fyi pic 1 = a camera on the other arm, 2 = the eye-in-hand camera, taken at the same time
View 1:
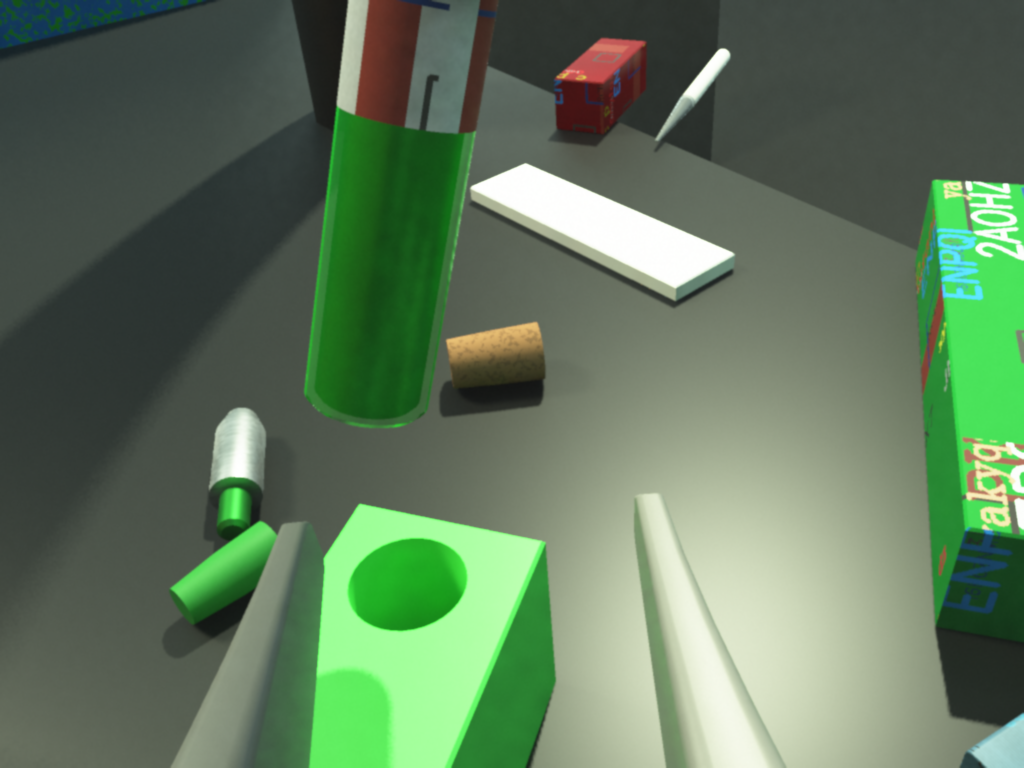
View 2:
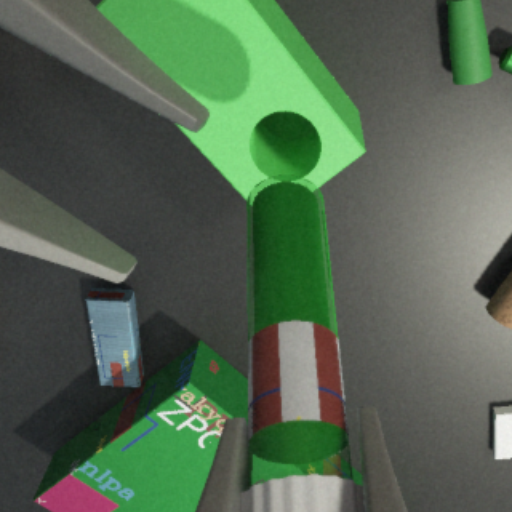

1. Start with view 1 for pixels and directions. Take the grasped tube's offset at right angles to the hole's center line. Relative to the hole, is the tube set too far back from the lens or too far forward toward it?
Too far back from the lens, 1.5 mm.
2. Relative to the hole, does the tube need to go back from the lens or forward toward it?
Forward toward the lens, 1.5 mm.
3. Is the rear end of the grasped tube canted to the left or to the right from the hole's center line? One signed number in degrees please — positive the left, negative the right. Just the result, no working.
-18
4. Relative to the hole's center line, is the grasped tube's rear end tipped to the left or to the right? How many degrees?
Right, 18 degrees
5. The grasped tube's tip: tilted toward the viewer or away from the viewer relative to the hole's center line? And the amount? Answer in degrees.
Toward, 10 degrees
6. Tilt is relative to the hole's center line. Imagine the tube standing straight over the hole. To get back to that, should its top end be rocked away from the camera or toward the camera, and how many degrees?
Toward the camera, 10 degrees.
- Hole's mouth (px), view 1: (407, 582)
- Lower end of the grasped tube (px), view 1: (366, 402)
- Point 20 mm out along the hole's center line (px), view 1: (391, 504)
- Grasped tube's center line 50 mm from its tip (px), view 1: (412, 78)
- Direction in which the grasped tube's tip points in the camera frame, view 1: [-0.19, 0.90, 0.39]
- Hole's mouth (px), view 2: (285, 147)
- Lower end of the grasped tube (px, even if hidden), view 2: (285, 201)
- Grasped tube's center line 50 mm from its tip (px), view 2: (294, 368)
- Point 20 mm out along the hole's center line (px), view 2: (282, 171)
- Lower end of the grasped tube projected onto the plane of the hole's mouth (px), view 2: (290, 147)
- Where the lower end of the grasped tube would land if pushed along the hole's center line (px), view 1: (403, 576)
